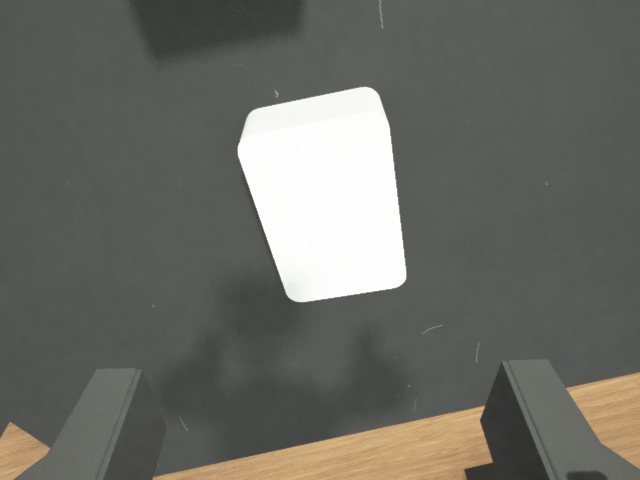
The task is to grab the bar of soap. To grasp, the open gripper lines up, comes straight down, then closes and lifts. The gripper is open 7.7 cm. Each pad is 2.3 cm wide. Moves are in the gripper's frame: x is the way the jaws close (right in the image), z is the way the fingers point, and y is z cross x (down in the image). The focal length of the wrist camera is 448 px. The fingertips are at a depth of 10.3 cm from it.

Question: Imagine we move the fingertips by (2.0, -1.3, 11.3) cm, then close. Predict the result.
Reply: A finger hits the bar of soap on the way in.
